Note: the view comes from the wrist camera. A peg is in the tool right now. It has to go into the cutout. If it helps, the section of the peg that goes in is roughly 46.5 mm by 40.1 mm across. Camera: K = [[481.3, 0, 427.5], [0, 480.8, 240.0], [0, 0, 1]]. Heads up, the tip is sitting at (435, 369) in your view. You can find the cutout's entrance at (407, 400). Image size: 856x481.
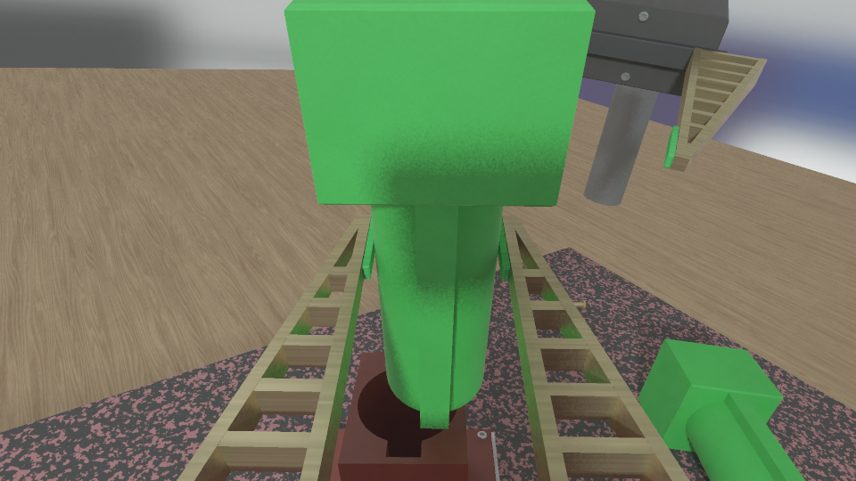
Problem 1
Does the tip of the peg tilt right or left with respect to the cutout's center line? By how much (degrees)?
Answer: Left, 1°
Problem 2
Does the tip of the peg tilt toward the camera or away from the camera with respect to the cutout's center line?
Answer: Away
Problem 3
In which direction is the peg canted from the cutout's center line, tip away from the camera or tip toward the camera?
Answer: Away
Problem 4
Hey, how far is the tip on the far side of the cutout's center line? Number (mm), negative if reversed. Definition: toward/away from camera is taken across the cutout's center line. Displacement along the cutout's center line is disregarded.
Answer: 0.0
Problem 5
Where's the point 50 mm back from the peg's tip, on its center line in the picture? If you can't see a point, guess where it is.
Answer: (435, 281)
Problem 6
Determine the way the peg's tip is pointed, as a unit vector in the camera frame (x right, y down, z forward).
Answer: [0.00, 0.78, 0.63]
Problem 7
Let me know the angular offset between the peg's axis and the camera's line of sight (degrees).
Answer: 36°
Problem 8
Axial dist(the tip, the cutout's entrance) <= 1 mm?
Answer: No
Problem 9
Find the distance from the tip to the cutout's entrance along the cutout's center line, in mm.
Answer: 17.2 mm
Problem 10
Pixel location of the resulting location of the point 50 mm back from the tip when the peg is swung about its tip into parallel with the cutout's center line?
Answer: (432, 265)
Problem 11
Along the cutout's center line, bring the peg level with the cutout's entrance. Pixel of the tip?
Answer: (435, 399)
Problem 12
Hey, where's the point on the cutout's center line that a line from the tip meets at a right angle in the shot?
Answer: (406, 370)
